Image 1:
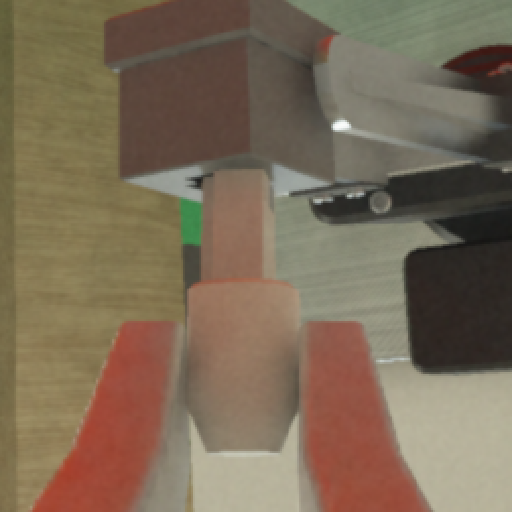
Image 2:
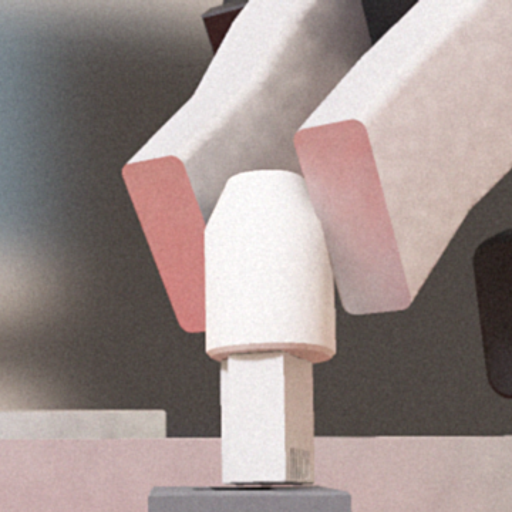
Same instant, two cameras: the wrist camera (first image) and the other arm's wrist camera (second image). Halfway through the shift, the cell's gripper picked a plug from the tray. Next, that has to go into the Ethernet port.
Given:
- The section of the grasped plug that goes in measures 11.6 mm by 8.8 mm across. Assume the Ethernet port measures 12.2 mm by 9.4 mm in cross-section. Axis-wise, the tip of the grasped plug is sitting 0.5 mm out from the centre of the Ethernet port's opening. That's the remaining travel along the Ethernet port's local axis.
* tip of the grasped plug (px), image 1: (245, 179)
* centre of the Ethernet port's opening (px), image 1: (229, 182)
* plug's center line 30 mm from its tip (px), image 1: (243, 404)
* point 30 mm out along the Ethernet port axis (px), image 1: (235, 403)
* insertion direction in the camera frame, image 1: [-0.04, -0.96, 0.29]
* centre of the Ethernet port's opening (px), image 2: (243, 488)
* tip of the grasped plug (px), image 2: (273, 484)
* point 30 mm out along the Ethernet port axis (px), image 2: (242, 231)
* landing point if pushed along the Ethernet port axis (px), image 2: (273, 488)
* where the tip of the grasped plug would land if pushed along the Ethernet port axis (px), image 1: (245, 176)
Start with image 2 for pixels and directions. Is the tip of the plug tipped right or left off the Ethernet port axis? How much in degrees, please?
right, 1°
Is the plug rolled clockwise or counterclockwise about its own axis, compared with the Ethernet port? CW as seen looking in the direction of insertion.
clockwise
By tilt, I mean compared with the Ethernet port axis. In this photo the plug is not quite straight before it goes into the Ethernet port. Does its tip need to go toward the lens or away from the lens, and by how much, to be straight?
Away from the lens, 3°
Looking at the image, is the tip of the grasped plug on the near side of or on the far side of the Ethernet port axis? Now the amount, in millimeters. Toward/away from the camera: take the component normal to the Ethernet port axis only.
far side, 2.1 mm
